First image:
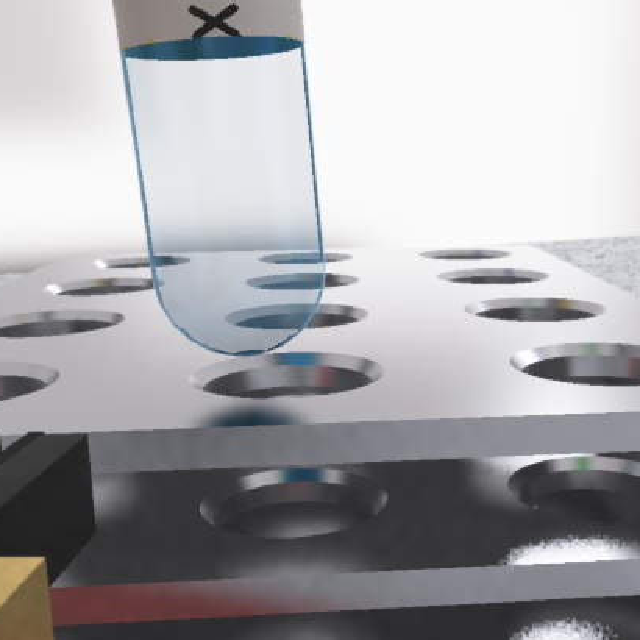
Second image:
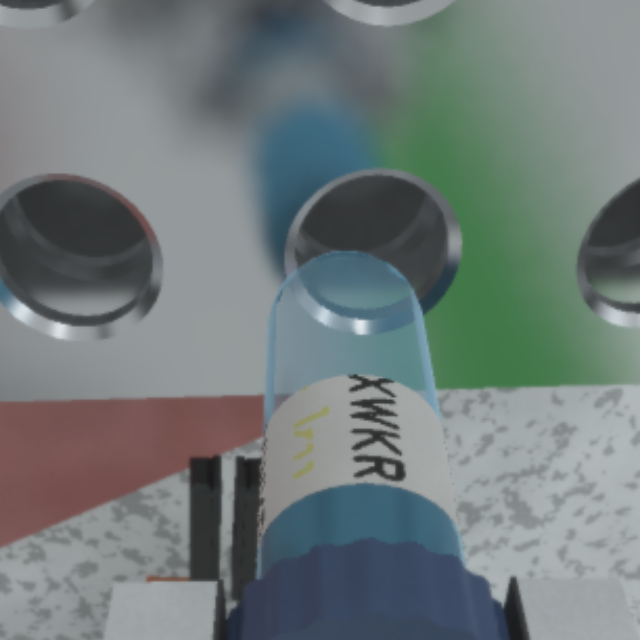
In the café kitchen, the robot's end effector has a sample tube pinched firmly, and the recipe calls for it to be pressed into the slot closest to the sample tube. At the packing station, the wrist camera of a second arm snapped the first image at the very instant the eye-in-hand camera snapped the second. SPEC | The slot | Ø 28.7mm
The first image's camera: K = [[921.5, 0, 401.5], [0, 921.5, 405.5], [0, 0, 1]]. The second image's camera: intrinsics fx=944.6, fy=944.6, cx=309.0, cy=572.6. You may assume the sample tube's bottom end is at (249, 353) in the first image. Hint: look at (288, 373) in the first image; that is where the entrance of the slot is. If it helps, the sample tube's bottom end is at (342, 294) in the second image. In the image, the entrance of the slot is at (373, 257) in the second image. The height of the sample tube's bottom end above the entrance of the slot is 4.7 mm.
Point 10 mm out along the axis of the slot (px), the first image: (285, 314)
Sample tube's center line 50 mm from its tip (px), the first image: (211, 23)
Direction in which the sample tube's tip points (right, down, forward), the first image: [0.07, 0.96, 0.26]
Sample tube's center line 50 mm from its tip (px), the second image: (354, 467)
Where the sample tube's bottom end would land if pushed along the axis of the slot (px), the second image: (340, 280)
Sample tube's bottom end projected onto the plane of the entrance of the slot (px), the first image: (251, 381)

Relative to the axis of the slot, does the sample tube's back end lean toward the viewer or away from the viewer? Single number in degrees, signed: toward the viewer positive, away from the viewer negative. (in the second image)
2

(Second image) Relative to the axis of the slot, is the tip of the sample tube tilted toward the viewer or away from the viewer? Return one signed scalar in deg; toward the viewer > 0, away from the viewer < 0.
-2

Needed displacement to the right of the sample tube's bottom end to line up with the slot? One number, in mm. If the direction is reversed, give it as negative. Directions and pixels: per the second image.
7

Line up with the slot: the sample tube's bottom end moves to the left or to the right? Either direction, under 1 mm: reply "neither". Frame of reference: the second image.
Right

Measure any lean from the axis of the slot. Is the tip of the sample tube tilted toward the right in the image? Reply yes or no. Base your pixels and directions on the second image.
yes

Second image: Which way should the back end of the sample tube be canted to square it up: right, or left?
It should be canted right.

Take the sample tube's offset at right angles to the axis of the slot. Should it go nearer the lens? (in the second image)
Yes

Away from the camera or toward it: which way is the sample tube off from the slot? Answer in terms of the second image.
away

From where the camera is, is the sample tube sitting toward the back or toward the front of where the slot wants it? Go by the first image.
front

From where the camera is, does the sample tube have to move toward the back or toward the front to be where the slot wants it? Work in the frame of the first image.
back

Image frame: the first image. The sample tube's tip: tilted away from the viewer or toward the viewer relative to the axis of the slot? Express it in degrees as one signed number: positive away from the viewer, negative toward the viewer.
-1
